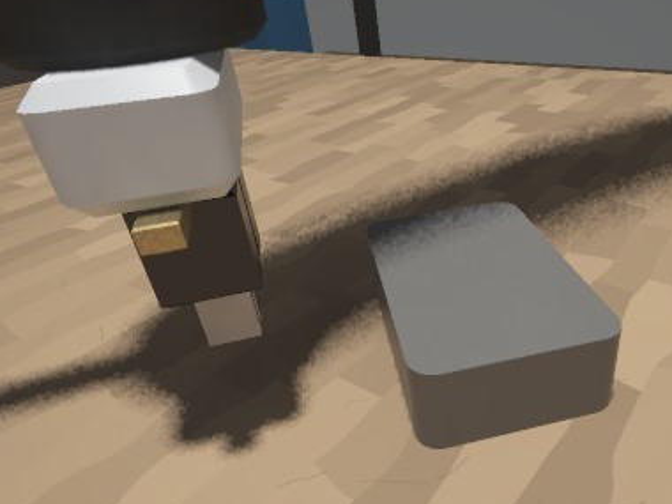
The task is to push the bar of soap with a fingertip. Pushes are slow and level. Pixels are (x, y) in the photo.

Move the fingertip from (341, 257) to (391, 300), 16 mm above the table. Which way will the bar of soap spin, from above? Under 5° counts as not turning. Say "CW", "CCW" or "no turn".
no turn
